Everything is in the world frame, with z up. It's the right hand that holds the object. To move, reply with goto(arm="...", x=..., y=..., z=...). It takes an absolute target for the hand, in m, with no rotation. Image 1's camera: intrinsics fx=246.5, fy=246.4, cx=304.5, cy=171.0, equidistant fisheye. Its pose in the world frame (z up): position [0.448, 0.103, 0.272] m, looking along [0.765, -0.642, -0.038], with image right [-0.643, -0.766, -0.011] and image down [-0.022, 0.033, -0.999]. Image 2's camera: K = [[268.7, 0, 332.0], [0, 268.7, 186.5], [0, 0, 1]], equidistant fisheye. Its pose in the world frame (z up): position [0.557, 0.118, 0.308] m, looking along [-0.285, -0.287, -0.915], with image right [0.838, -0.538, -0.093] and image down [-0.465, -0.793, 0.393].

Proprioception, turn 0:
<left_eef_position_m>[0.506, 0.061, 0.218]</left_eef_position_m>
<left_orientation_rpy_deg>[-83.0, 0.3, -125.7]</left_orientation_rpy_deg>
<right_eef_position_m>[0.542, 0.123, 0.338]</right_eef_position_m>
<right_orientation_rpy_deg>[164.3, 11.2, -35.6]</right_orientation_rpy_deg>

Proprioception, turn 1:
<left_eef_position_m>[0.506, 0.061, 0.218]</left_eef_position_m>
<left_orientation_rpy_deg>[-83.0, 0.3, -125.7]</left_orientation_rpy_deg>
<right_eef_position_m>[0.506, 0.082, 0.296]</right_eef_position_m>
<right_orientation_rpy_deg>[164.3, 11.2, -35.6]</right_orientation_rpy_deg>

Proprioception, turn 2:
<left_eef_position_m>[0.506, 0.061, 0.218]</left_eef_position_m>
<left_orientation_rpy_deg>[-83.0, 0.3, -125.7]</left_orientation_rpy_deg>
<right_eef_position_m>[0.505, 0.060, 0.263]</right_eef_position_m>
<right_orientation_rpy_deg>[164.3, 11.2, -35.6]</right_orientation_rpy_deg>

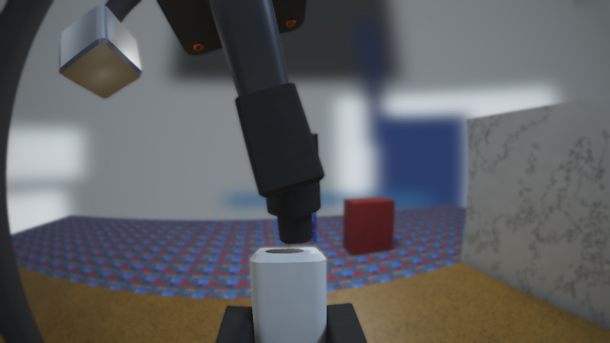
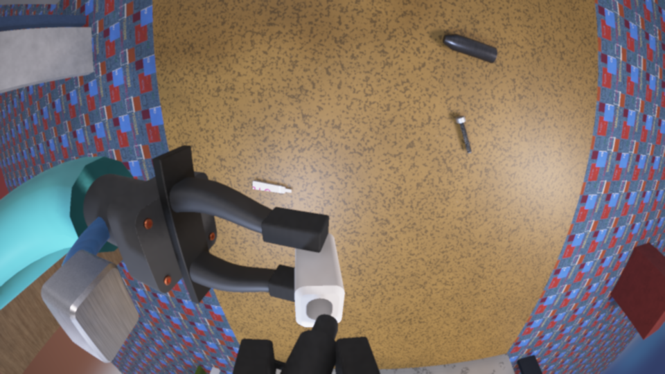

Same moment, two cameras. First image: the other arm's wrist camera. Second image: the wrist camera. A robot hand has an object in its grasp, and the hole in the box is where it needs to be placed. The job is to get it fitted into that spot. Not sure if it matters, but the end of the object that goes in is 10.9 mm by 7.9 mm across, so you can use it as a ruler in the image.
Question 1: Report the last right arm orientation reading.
[164.3, 11.2, -35.6]
